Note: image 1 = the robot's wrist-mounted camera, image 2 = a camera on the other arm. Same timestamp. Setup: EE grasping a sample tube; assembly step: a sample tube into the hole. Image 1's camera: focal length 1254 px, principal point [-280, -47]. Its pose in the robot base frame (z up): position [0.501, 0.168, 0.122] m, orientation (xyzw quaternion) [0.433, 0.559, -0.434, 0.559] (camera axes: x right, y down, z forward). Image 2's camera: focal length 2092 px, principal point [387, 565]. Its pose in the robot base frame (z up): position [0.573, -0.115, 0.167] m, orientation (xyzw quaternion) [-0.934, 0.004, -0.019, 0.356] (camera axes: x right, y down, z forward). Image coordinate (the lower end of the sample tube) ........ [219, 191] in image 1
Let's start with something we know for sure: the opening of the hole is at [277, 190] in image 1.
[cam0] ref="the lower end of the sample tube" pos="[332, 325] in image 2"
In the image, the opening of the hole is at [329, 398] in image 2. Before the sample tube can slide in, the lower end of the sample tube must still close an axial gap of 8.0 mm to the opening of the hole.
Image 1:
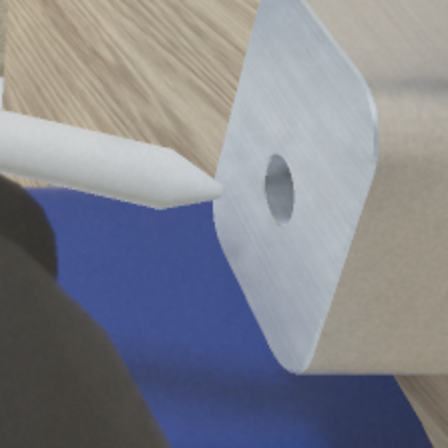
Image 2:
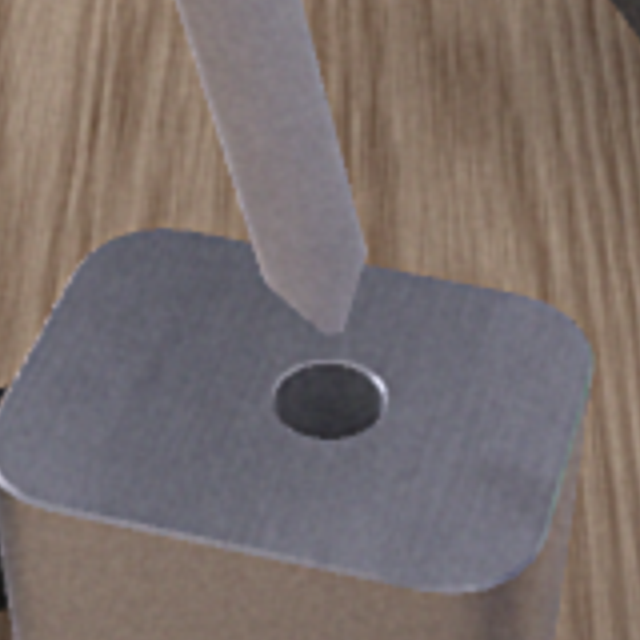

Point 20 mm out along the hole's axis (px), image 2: [332, 208]
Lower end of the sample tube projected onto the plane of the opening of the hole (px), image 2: [331, 397]
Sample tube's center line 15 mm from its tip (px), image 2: [292, 188]
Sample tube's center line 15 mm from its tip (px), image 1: [110, 166]
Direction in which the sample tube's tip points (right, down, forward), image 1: [0.97, 0.22, -0.02]
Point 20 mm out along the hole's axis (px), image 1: [130, 189]

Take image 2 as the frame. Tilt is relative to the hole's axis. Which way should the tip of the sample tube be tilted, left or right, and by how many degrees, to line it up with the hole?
Left, 12 degrees

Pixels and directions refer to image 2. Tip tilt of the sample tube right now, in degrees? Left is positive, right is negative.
-12°
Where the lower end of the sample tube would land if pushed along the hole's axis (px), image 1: [278, 191]

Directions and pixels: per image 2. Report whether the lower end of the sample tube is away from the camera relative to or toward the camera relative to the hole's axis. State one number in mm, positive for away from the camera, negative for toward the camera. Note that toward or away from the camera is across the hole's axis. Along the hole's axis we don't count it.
0.1

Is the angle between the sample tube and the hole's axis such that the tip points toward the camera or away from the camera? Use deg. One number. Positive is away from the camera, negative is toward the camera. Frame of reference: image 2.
4

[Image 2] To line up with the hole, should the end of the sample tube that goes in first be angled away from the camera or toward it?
toward
